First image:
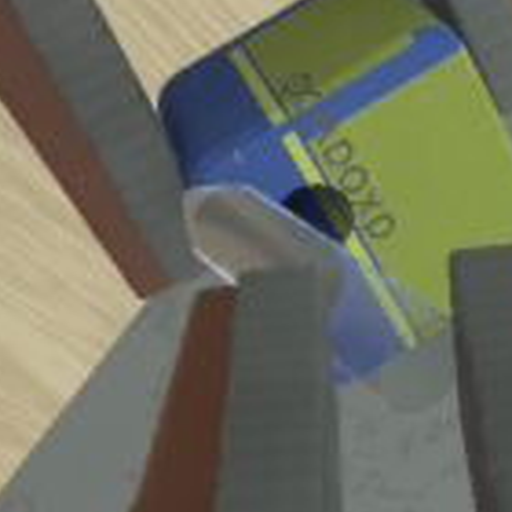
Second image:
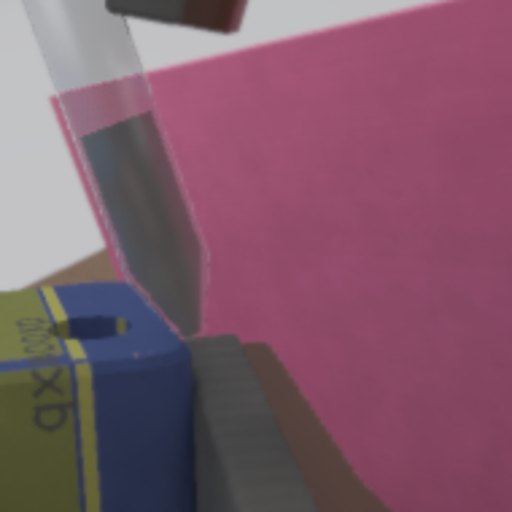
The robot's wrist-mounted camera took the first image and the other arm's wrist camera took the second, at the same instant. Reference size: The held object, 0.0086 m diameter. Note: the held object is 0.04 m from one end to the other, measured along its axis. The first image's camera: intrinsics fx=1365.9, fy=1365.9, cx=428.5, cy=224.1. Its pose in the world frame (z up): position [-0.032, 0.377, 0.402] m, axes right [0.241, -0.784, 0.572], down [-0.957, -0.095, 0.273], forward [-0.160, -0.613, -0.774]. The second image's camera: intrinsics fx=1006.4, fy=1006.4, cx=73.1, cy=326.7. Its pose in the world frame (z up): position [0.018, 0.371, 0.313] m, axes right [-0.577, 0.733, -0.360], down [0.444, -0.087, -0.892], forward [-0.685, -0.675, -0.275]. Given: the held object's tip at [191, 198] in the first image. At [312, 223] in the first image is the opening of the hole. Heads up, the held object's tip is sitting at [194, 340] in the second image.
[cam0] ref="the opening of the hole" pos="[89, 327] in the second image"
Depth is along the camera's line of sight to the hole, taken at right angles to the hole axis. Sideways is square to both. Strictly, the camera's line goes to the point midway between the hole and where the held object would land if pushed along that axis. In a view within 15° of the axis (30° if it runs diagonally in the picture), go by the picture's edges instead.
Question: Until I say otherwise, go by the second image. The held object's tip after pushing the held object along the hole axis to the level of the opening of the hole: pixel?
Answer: [195, 345]
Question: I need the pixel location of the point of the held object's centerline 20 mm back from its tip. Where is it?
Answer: [125, 151]
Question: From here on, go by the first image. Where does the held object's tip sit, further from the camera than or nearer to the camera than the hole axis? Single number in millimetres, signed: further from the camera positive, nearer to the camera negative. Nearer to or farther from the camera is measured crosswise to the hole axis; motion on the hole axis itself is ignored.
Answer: -9.3
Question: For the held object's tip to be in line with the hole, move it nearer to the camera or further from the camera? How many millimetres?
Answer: Further, 9.3 mm
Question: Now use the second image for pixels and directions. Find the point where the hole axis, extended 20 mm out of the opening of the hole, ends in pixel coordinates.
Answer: [77, 142]
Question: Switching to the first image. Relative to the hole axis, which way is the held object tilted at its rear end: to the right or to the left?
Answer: Right
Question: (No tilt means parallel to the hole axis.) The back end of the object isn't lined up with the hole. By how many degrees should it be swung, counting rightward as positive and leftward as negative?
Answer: -17°
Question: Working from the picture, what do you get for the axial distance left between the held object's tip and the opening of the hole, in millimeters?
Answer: 0.5 mm
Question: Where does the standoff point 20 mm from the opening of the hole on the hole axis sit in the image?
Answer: [366, 313]
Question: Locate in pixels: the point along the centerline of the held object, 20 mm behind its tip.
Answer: [294, 272]
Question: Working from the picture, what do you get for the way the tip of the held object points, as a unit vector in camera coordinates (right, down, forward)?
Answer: [-0.60, -0.35, 0.72]
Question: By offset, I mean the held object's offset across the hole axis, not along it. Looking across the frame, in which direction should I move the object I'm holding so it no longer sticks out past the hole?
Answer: To the right.
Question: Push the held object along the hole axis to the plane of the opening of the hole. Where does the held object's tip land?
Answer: [190, 196]
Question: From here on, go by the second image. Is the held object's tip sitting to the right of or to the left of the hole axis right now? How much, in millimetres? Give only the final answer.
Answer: Right, 10.9 mm
